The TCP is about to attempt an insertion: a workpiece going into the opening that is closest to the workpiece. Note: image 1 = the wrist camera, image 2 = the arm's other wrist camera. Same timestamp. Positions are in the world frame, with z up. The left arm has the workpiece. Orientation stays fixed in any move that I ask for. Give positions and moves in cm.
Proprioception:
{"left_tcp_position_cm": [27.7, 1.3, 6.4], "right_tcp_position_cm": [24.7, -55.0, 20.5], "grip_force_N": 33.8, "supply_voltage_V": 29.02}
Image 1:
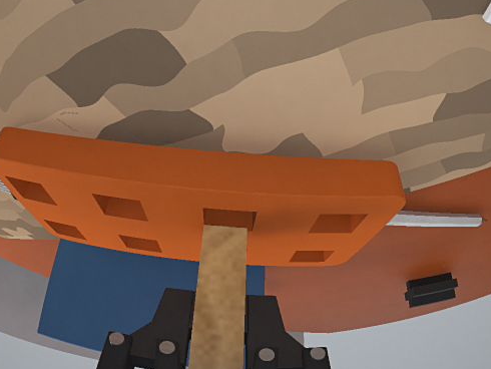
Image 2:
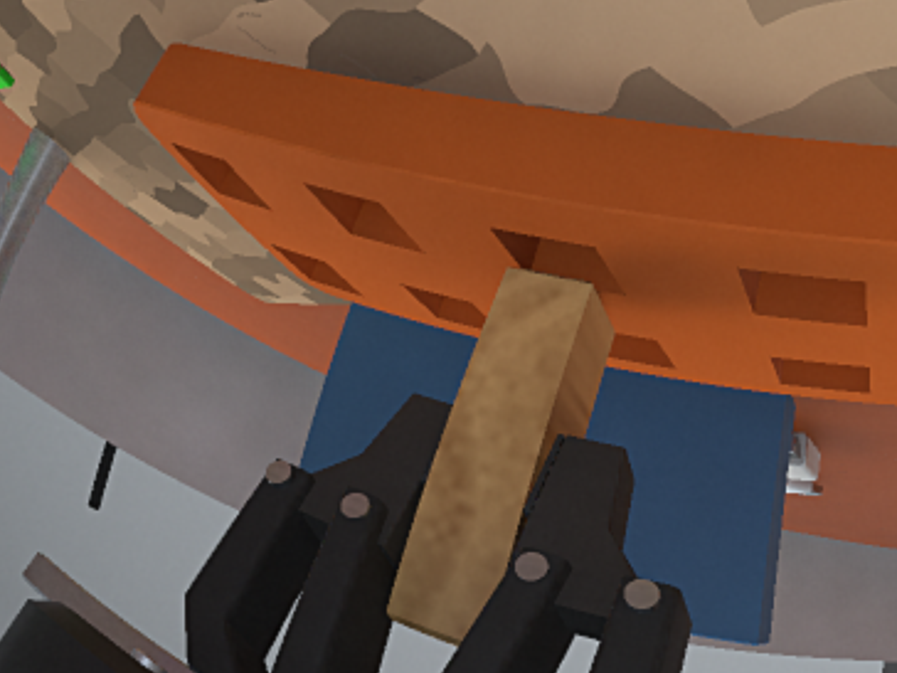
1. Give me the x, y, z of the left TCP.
[27.7, 1.3, 6.4]
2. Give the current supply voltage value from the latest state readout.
29.02 V
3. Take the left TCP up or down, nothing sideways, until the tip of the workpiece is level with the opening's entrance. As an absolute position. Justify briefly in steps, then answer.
Now at [27.7, 1.3, 6.4]
Move by [0.0, 0.0, -0.3]
x: 27.7 + 0.0 = 27.7
y: 1.3 + 0.0 = 1.3
z: 6.4 - 0.3 = 6.1
=> [27.7, 1.3, 6.1]
